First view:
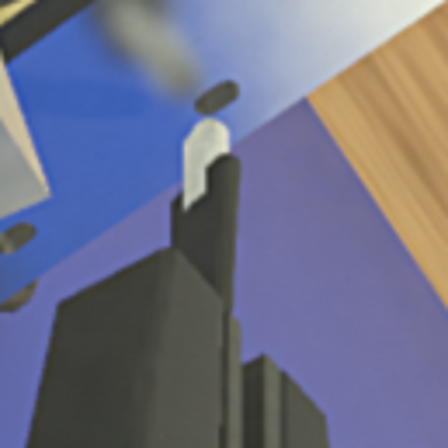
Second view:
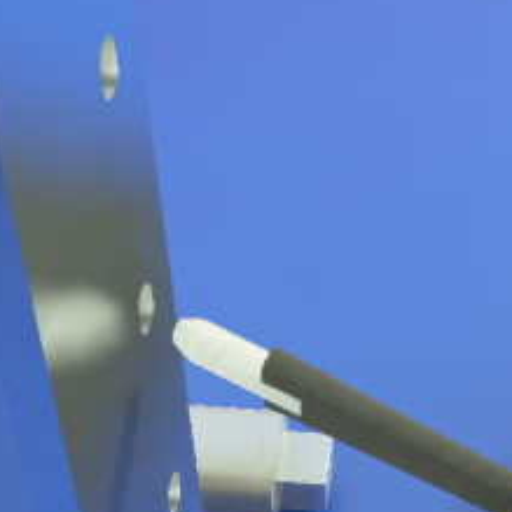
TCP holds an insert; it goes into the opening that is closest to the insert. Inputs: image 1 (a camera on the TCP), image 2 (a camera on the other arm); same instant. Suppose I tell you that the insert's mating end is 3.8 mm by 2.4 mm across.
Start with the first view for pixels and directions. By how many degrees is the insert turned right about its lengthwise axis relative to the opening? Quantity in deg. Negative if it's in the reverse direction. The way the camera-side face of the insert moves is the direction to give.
-17
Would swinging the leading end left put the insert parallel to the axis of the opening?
Yes
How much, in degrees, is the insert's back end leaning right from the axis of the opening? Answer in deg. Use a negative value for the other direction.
-13
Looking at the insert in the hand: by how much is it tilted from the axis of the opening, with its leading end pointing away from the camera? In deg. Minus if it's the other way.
11
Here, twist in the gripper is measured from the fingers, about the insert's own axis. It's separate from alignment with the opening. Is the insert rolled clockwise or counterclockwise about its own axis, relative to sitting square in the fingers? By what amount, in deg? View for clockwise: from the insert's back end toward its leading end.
17° counterclockwise
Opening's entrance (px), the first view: [217, 98]
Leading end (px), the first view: [206, 128]
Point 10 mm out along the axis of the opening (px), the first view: [252, 185]
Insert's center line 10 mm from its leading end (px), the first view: [204, 208]
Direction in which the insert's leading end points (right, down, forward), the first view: [0.02, -0.66, 0.75]
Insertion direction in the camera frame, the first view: [-0.26, -0.72, 0.64]
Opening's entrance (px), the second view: [145, 308]
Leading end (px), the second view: [178, 331]
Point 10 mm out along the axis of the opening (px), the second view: [289, 329]
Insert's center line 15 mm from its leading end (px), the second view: [373, 428]
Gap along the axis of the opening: 2.2 mm
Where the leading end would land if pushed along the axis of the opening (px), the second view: [148, 326]
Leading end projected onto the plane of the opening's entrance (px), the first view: [199, 109]
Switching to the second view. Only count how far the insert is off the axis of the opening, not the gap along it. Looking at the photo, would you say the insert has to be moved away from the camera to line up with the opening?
No
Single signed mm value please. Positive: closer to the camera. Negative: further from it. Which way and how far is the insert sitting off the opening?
-1.2
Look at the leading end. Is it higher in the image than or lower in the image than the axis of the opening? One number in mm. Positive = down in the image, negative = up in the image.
1.2
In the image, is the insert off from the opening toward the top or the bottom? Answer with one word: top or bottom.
bottom
